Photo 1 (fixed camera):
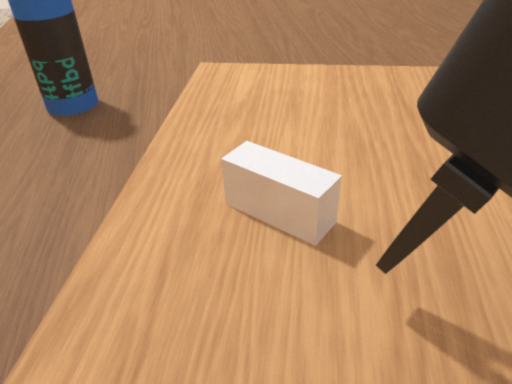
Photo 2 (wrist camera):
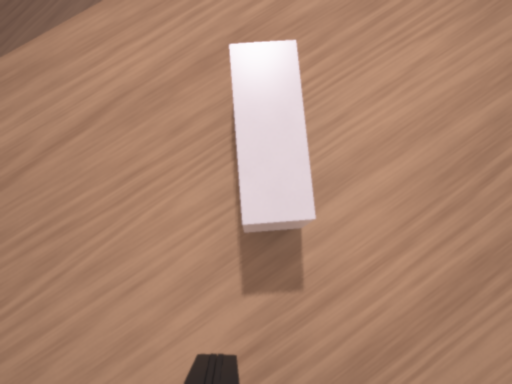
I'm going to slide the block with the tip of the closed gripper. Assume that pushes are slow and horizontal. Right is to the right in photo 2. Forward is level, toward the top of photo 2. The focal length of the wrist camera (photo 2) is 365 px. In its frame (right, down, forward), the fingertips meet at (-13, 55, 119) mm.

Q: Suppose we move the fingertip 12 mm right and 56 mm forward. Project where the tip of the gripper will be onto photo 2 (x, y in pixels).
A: (255, 192)

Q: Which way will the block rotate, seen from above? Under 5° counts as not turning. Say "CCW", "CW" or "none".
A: none

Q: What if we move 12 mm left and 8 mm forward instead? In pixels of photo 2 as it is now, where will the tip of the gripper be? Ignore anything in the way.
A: (182, 333)

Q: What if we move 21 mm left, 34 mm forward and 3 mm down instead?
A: (160, 253)
